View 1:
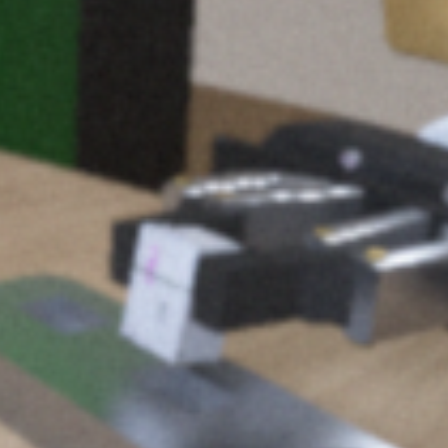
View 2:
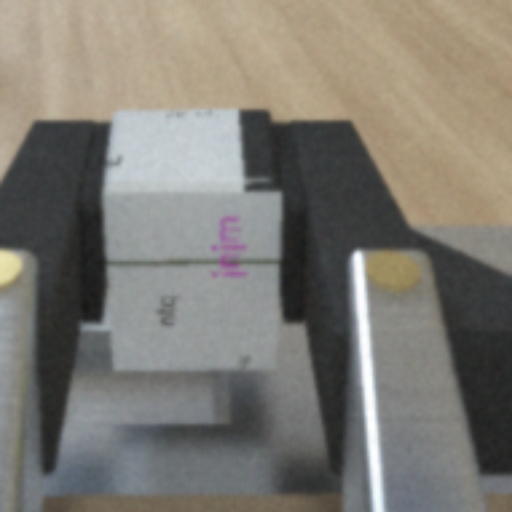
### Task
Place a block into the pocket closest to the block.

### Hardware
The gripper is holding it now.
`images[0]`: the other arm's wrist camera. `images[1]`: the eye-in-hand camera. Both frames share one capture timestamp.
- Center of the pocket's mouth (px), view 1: (188, 384)
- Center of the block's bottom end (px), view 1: (169, 348)
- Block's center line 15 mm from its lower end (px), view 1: (183, 284)
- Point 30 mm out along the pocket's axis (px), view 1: (201, 253)
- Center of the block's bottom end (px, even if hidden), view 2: (194, 325)
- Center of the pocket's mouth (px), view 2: (131, 362)
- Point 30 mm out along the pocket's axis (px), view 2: (127, 137)
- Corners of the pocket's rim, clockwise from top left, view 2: (58, 319), (210, 318), (214, 411), (40, 412)
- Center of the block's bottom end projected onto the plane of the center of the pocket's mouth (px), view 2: (194, 364)
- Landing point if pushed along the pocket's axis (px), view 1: (167, 371)

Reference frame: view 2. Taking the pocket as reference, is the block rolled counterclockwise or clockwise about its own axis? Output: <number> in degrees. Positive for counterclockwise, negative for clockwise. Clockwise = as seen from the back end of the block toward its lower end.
0

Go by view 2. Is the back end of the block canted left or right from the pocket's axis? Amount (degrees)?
1 degree left

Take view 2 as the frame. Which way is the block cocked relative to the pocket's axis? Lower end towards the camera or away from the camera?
Away

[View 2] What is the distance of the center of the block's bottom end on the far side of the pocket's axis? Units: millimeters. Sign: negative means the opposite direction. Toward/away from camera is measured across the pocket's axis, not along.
-0.6

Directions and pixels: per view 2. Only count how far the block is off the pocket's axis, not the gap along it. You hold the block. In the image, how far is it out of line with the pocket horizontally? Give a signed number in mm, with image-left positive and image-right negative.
-7.6 mm

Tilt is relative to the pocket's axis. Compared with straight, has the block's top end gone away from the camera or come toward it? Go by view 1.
Away

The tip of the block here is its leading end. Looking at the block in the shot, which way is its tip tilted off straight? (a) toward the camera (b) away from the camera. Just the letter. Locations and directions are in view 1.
a
